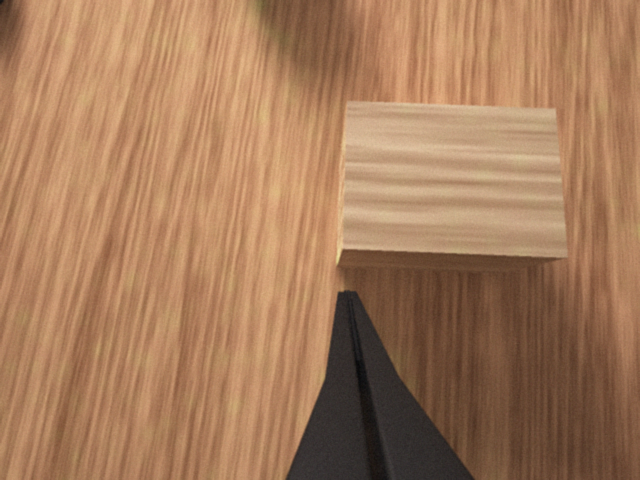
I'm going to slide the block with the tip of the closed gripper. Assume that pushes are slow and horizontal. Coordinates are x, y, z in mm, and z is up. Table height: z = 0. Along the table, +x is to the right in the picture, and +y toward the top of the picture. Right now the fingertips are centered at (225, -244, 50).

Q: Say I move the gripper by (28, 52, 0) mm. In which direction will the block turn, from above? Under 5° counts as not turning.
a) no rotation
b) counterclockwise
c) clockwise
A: c

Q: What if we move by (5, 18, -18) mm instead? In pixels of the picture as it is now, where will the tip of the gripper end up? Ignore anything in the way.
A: (355, 264)

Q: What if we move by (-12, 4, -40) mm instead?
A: (315, 299)
